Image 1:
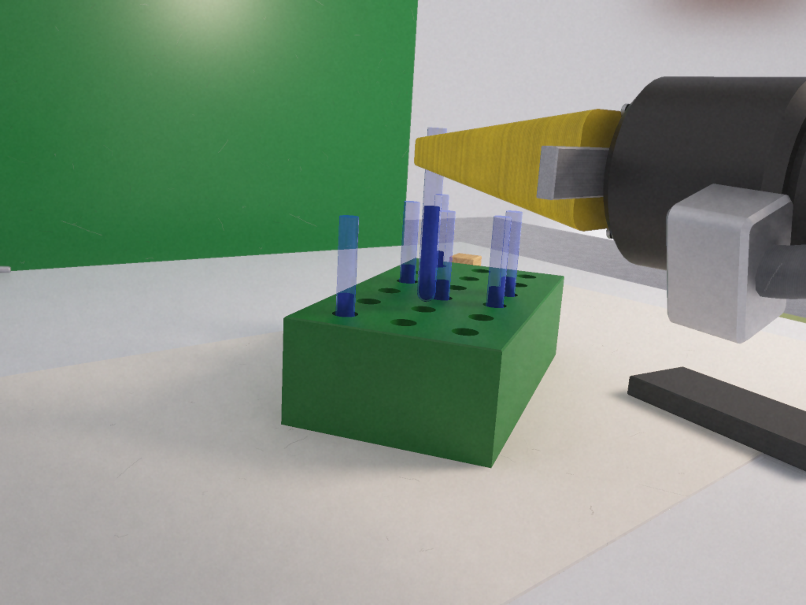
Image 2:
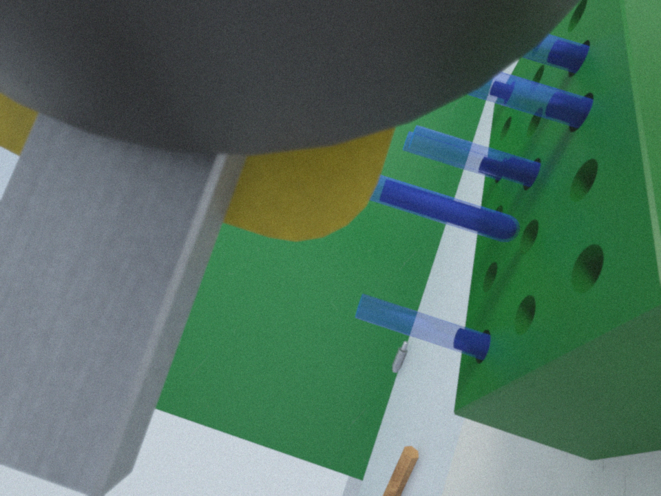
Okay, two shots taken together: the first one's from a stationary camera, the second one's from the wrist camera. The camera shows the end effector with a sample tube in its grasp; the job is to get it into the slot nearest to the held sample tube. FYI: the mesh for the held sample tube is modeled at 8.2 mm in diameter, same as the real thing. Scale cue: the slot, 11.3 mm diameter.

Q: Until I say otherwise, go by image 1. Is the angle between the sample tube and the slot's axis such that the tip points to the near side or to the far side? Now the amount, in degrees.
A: 0 degrees
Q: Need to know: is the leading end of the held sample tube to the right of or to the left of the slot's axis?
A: right
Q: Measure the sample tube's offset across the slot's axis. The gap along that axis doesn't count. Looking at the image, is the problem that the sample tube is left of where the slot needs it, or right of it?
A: It's right of it.
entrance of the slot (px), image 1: [423, 309]
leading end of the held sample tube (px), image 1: [425, 301]
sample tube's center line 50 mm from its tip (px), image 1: [433, 189]
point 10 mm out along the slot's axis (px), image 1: [424, 287]
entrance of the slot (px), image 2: [528, 237]
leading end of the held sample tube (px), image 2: [517, 232]
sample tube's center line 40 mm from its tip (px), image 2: [390, 192]
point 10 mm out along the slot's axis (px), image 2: [496, 226]
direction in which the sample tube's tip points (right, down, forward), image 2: [0.95, 0.31, -0.04]
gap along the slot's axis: 4 mm
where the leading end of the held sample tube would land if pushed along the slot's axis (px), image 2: [530, 236]
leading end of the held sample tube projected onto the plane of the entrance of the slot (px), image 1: [425, 309]
